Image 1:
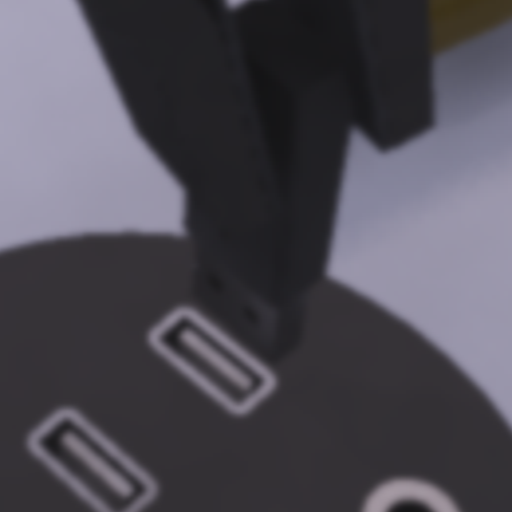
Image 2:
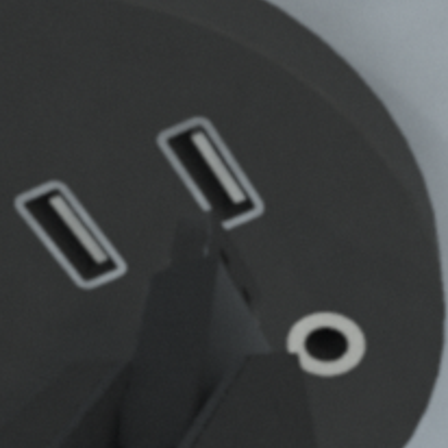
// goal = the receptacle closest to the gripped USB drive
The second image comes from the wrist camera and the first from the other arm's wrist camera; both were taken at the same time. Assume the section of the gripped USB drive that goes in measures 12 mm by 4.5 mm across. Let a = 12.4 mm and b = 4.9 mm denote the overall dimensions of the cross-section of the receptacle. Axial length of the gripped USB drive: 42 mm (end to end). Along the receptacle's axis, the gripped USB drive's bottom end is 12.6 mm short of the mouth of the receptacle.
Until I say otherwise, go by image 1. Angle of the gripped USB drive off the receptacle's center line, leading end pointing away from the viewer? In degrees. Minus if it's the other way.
-0.4
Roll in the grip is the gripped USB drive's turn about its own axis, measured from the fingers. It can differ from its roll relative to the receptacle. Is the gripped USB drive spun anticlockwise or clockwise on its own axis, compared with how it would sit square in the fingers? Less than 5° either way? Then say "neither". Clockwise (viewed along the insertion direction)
anticlockwise
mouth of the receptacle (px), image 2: [211, 174]
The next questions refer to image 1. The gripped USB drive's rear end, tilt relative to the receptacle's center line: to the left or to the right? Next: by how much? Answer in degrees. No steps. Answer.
0.6° left
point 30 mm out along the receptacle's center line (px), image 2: [190, 314]
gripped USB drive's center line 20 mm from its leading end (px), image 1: [259, 200]
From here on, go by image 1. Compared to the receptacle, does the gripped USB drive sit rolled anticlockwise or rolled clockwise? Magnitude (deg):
4.7° clockwise
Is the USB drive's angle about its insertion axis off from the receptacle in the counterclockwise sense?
No.
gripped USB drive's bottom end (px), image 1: [245, 319]
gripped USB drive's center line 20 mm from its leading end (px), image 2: [205, 356]
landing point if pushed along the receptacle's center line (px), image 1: [236, 384]
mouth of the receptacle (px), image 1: [211, 359]
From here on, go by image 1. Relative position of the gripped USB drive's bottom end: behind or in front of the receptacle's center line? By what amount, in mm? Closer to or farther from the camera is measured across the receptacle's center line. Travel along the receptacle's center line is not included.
3 mm in front
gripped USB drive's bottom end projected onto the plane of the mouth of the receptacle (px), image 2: [227, 202]
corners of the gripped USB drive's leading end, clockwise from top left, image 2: [176, 219], [214, 206], [262, 292], [226, 304]
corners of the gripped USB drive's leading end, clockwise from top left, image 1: [190, 294], [221, 272], [302, 344], [271, 368]
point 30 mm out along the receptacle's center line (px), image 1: [230, 193]
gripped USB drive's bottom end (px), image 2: [220, 257]
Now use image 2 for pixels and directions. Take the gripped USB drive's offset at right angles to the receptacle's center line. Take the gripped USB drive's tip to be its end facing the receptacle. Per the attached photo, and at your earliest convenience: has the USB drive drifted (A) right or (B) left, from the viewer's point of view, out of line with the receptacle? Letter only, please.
A
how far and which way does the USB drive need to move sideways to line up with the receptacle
2 mm left
